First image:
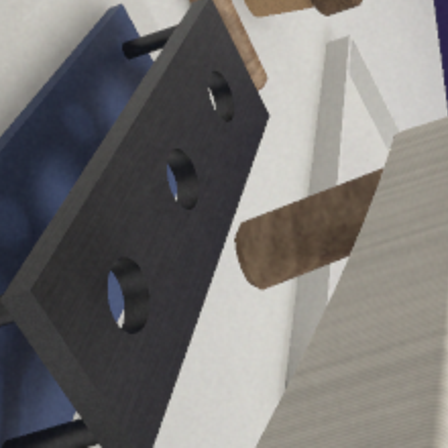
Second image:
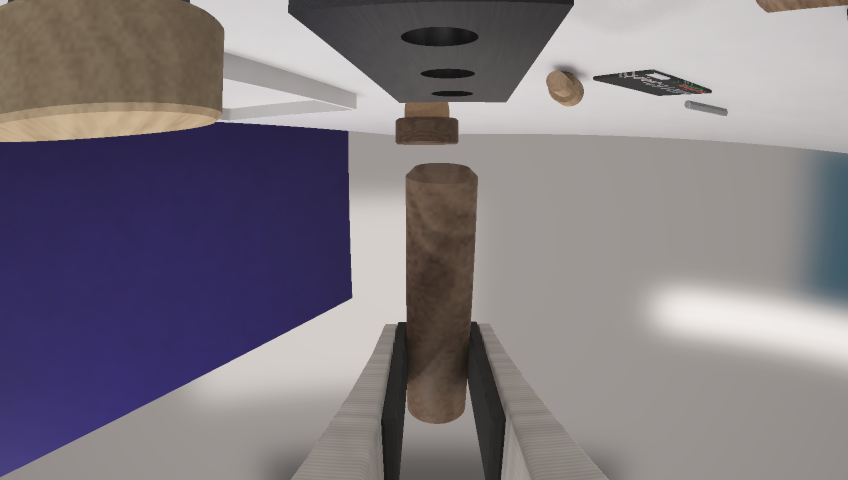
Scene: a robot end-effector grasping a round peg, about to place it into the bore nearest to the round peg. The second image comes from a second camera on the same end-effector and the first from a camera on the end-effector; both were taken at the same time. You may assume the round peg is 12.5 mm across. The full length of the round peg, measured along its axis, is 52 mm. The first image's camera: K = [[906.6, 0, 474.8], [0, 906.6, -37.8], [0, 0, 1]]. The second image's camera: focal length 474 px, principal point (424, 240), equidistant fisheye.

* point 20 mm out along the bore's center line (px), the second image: (440, 149)
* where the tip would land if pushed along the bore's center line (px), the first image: (128, 294)
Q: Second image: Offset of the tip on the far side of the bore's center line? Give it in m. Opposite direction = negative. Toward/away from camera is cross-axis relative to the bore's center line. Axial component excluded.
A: -0.0002
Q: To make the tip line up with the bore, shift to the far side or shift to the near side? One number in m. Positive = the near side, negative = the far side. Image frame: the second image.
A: -0.0002
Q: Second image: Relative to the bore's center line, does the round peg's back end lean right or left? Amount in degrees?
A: left, 1.1 degrees
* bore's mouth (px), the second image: (439, 37)
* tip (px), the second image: (442, 167)
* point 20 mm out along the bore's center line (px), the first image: (230, 264)
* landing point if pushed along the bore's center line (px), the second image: (441, 37)
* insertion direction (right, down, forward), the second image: [0.00, -0.99, -0.17]
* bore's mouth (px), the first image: (129, 295)
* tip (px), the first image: (245, 258)
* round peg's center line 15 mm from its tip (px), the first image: (324, 227)
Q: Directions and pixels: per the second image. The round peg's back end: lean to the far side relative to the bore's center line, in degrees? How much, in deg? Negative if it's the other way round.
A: 9.9
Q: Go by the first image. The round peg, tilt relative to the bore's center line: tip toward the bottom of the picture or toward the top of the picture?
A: down
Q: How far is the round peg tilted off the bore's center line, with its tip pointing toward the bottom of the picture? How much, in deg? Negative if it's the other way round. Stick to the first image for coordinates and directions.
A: 4.2
